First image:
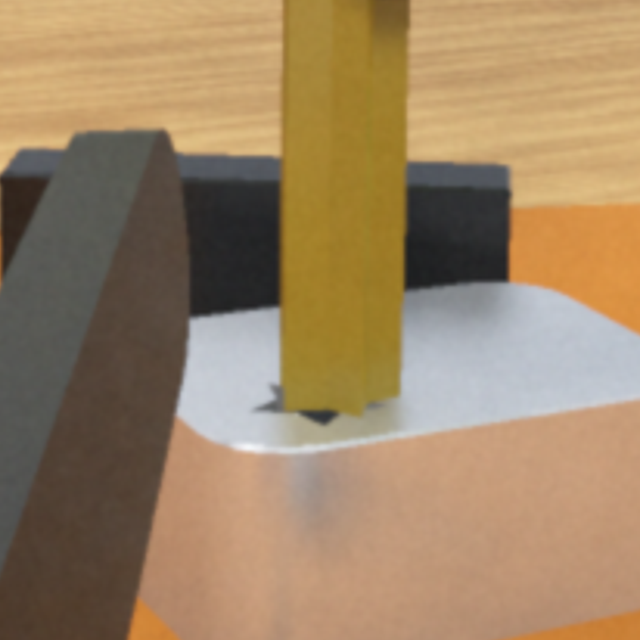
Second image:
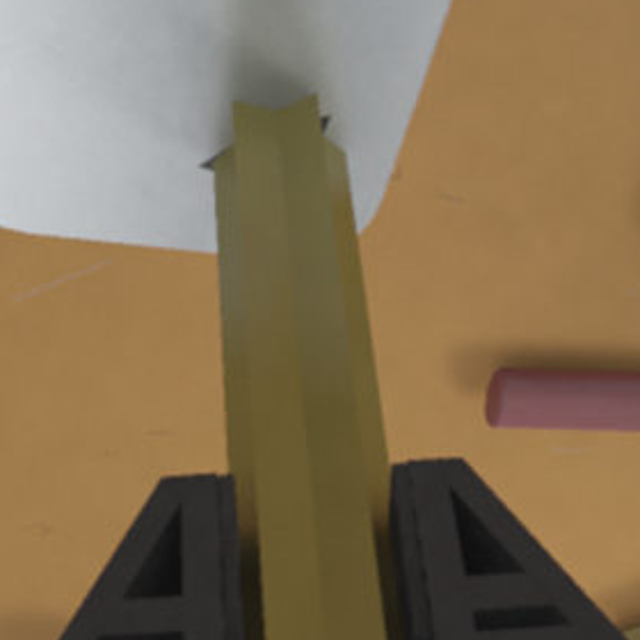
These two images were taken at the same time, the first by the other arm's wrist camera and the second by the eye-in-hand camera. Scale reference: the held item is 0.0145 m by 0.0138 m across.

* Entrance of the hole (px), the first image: (315, 401)
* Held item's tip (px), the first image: (335, 397)
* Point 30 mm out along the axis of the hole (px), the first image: (318, 150)
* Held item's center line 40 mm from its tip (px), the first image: (340, 59)
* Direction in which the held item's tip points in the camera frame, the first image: [-0.05, 0.95, 0.29]
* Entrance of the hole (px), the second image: (273, 157)
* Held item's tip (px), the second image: (278, 140)
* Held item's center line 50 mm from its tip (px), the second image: (313, 523)
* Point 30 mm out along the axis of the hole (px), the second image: (291, 364)
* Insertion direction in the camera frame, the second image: [-0.07, -0.73, 0.68]
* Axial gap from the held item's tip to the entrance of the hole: 0.1 mm
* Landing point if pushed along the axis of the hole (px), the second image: (277, 140)
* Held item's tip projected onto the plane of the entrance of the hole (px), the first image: (335, 398)
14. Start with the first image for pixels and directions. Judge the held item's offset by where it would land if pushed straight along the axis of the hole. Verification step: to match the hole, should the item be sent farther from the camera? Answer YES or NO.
NO
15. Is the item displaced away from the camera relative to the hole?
Yes
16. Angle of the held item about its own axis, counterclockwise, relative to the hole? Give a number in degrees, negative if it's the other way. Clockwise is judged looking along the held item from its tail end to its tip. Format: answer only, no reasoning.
15.4
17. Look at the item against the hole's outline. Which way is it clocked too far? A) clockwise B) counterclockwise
B
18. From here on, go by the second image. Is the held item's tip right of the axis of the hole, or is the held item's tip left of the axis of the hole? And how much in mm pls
Right, 0.7 mm
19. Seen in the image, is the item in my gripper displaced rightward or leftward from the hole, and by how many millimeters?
Rightward, 0.7 mm
